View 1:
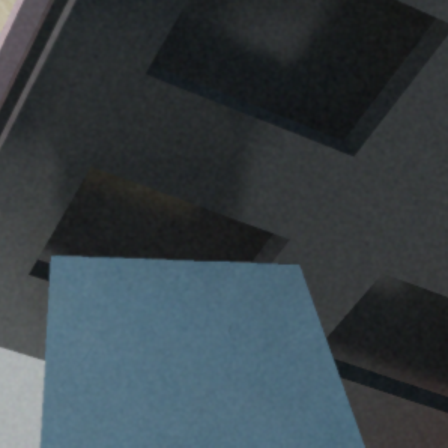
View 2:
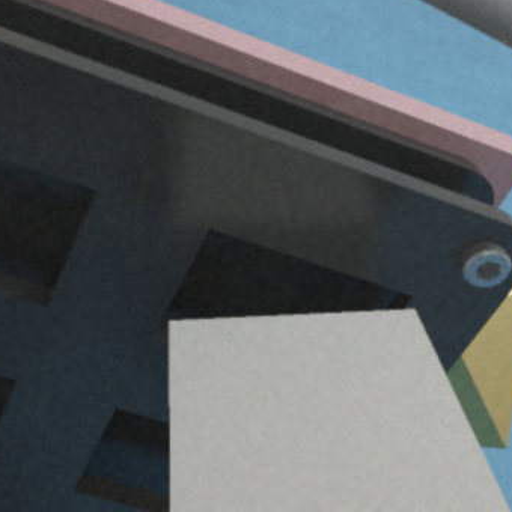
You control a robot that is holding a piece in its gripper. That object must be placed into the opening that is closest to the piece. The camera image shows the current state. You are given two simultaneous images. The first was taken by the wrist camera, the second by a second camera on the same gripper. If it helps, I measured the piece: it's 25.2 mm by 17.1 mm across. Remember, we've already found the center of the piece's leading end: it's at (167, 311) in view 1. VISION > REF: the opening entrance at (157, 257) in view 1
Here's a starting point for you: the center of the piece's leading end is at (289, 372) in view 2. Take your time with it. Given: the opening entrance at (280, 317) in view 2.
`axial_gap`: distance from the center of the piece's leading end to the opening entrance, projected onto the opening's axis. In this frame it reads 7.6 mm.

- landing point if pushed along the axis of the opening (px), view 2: (280, 317)
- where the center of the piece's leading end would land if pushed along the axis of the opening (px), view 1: (157, 257)

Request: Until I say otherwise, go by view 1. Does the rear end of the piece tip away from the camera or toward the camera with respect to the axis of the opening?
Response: away
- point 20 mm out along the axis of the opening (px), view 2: (307, 487)
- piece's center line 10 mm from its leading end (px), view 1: (178, 404)

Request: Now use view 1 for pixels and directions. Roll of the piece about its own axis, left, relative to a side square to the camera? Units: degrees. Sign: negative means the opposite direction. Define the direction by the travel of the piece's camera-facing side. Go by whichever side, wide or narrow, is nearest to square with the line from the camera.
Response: -9
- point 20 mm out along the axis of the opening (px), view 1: (187, 427)

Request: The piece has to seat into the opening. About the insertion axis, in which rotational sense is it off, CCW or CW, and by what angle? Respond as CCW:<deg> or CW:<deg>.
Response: CCW:24

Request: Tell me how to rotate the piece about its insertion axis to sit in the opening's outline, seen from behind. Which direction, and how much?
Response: Clockwise, 24 degrees

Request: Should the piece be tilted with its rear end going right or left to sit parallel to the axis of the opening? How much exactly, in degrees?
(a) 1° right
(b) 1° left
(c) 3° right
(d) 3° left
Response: c

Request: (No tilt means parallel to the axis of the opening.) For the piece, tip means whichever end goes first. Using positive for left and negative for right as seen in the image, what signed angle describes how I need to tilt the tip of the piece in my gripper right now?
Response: 3°
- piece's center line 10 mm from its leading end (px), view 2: (307, 459)
